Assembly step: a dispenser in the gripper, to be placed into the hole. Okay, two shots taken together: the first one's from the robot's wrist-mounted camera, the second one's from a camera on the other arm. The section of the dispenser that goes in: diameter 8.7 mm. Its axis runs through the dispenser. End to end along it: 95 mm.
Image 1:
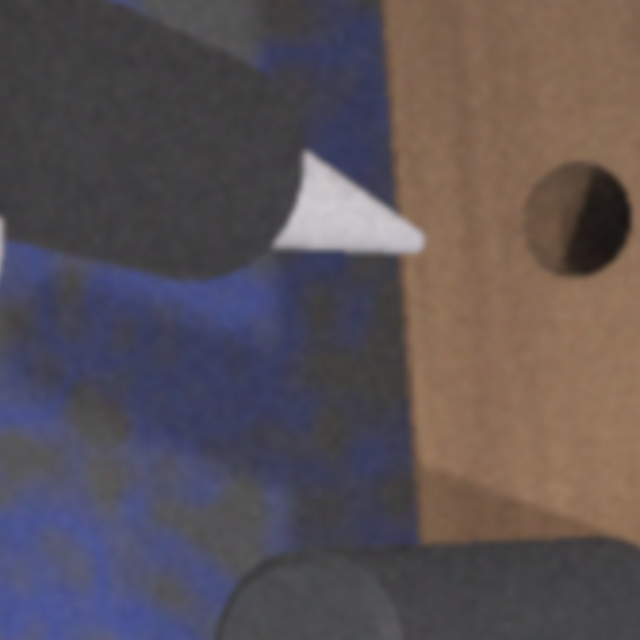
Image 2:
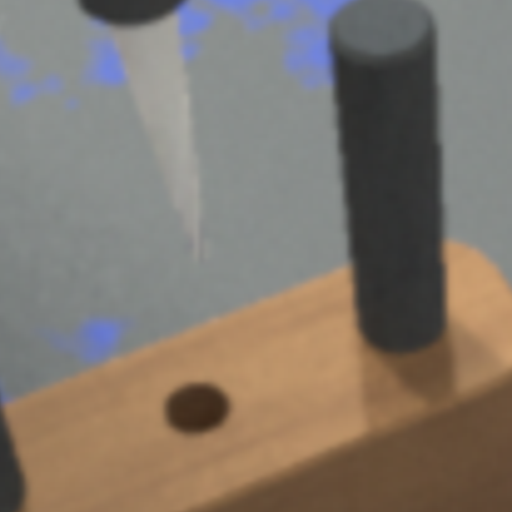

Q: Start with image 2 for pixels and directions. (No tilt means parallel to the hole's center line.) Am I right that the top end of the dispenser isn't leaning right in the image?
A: Yes
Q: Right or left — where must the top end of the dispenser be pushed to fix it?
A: It must be pushed to the right.
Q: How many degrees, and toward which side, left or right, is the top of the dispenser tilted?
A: 3 degrees, left
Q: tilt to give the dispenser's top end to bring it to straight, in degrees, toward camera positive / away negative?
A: +6°
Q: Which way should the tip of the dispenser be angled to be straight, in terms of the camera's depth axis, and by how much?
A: Away from the camera, 6°
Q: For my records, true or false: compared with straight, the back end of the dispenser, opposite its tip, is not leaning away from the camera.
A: False
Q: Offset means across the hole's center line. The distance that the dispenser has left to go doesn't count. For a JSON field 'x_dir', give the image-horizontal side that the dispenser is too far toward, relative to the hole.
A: right
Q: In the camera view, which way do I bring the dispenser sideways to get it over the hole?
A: To the left
